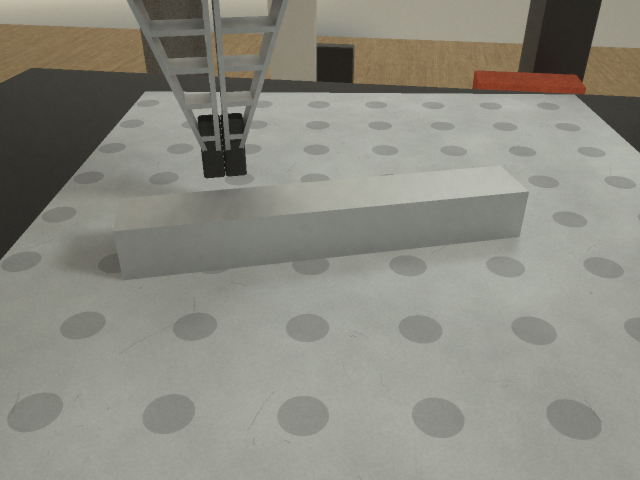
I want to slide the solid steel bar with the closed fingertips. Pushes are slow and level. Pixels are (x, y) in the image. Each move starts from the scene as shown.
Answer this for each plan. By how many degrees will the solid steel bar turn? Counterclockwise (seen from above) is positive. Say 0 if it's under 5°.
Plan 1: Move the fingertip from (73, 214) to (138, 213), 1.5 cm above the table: 0
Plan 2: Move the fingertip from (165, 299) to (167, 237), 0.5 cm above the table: -15
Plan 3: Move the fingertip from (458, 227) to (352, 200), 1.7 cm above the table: 10
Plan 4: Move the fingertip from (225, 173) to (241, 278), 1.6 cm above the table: 39
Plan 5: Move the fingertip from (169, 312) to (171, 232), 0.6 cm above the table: -16
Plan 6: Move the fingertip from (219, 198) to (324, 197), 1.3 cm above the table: 0
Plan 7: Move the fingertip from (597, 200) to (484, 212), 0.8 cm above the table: 0
